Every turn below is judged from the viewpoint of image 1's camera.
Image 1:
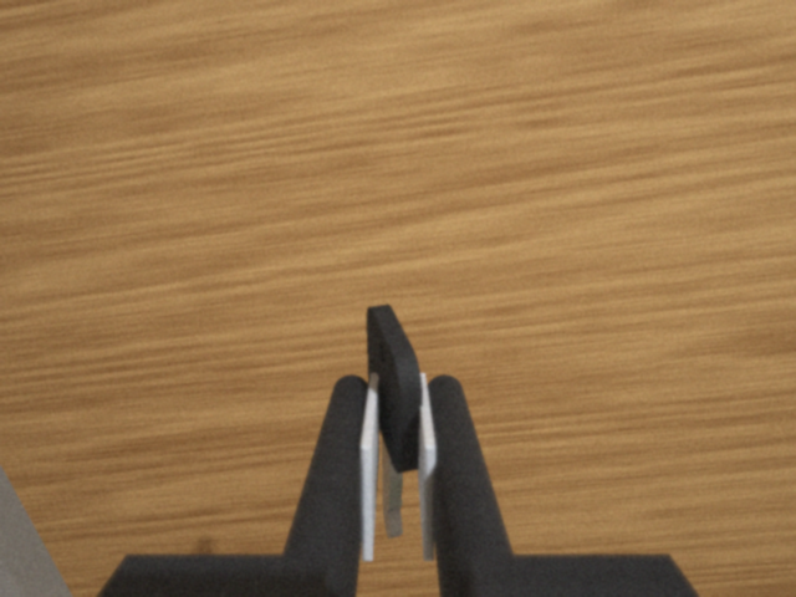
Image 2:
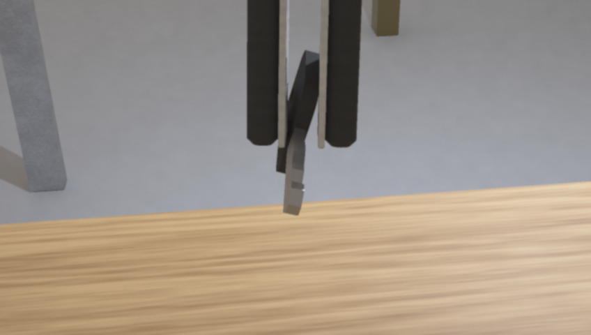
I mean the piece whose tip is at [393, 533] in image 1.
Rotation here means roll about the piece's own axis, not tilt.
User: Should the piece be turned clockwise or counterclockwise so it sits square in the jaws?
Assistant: Clockwise

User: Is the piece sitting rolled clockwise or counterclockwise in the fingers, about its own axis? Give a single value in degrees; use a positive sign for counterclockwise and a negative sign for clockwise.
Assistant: 15
